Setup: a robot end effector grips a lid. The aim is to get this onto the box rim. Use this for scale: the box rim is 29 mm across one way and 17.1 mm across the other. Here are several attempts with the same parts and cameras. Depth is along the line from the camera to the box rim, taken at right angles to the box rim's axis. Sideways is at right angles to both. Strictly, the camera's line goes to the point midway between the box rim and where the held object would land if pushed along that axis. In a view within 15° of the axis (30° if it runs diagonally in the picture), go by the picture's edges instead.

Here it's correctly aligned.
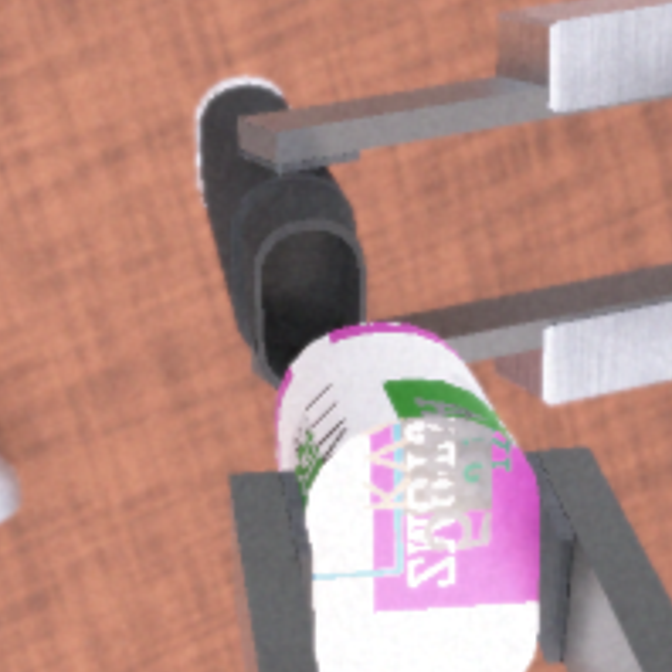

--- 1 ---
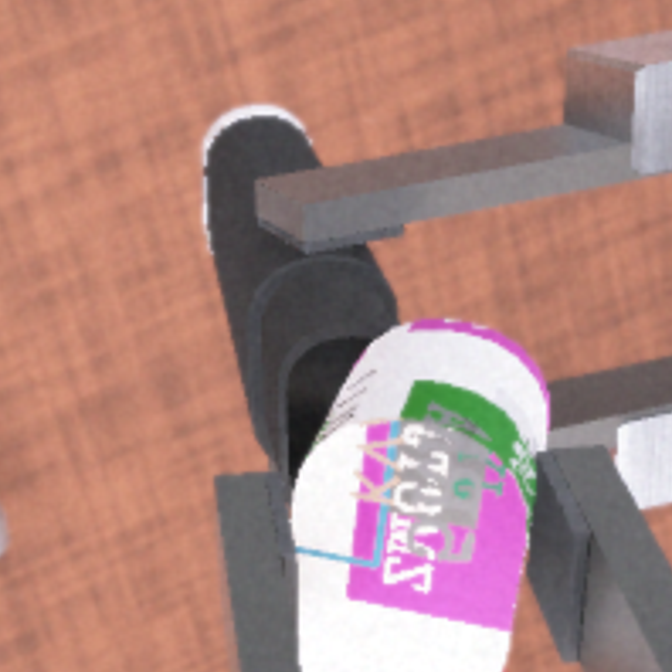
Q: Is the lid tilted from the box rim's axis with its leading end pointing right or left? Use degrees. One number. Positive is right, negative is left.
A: 18
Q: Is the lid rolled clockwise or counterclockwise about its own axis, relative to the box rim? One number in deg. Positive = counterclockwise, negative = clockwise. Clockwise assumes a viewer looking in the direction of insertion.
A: -7
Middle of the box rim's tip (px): (347, 431)
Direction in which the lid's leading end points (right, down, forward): [0.37, -0.39, 0.84]
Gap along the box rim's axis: 12.4 mm

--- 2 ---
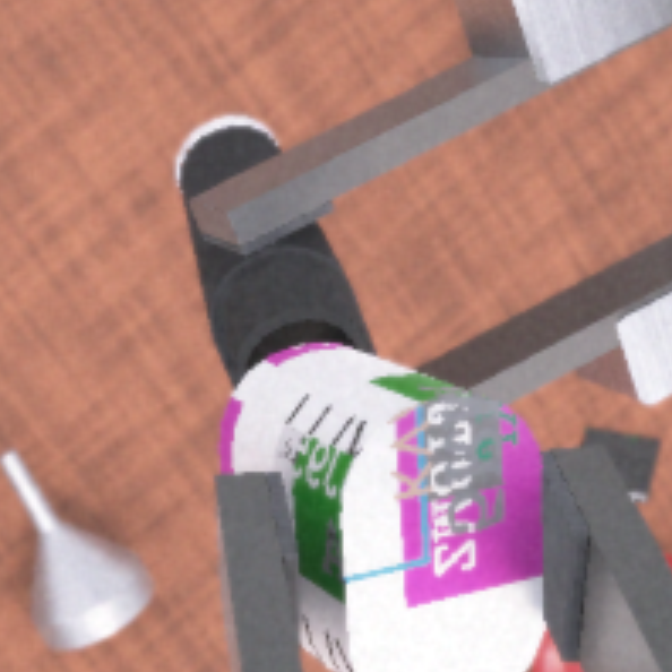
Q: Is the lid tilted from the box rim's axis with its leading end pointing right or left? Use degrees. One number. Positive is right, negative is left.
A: -21
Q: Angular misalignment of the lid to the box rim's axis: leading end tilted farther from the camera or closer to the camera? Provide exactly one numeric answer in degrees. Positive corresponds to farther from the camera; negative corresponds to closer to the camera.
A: 1
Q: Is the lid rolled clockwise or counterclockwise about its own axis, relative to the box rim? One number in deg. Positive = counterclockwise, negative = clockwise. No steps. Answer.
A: -18
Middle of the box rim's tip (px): (318, 410)
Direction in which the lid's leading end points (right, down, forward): [-0.28, -0.22, 0.93]
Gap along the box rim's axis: 20.3 mm

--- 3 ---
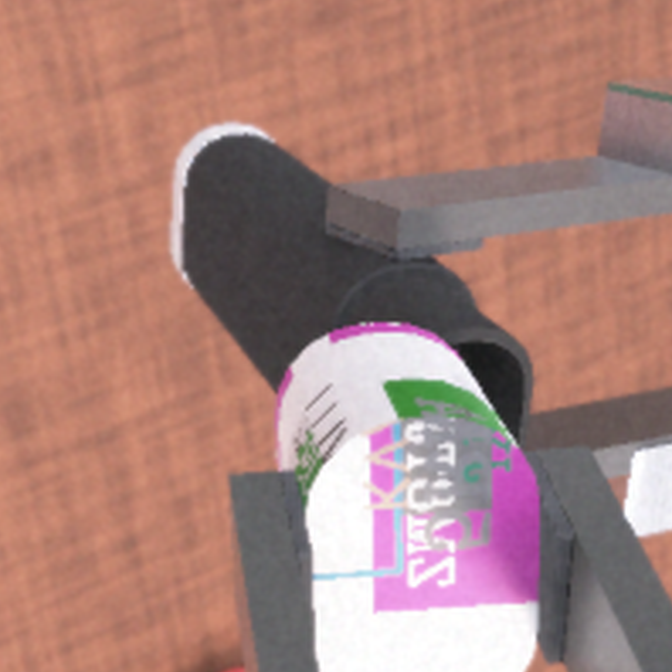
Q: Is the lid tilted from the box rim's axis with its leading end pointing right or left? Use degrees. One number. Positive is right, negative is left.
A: 7
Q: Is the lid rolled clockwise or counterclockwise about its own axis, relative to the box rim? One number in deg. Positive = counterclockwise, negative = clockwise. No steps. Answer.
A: 6
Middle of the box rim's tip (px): (461, 438)
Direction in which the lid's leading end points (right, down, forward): [0.06, -0.37, 0.93]
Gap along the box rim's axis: 6.8 mm

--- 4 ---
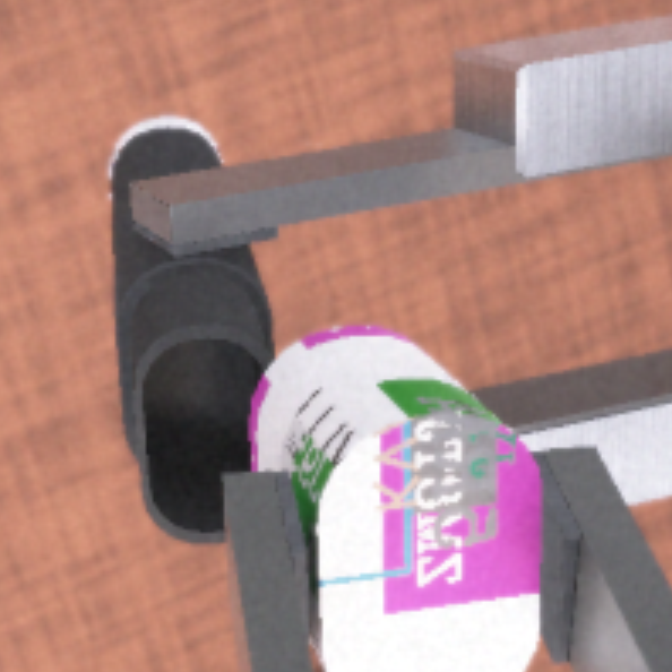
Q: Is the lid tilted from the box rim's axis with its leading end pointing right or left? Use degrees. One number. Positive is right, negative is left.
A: -8
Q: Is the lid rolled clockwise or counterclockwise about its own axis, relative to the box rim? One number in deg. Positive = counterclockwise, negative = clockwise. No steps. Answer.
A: 0
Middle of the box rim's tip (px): (207, 437)
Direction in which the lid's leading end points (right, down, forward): [-0.09, -0.35, 0.93]
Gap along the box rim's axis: 3.3 mm

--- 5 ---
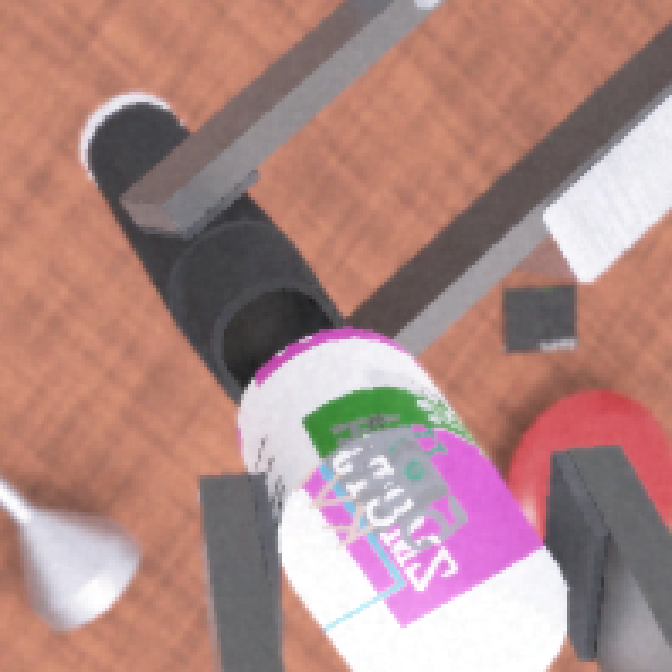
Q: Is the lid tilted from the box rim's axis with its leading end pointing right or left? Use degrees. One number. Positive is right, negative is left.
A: 5
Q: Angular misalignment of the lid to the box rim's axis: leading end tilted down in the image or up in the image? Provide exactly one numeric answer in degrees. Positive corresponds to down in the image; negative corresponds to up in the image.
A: 0
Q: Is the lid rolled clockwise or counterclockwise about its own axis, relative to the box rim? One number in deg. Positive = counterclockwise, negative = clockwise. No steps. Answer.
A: -1
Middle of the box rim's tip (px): (298, 372)
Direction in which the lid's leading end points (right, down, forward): [-0.01, -0.38, 0.92]
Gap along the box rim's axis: 28.6 mm

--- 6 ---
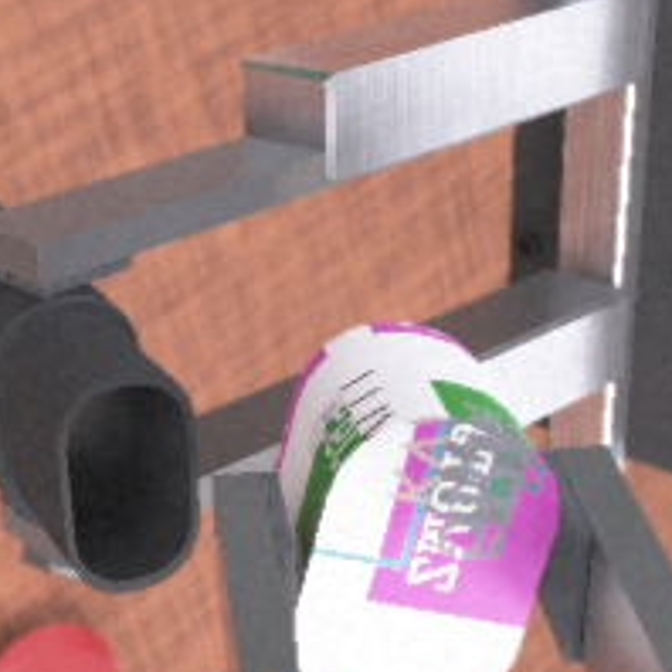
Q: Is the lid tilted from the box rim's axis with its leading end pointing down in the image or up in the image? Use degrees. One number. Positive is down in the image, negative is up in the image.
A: -13
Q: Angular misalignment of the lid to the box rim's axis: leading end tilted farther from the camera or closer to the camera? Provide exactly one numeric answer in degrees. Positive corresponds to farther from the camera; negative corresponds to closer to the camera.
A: 15
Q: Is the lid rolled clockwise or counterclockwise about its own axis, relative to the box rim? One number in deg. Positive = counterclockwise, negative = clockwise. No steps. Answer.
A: -16
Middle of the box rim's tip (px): (130, 485)
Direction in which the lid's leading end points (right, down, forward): [0.06, -0.37, 0.93]
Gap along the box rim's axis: 5.4 mm
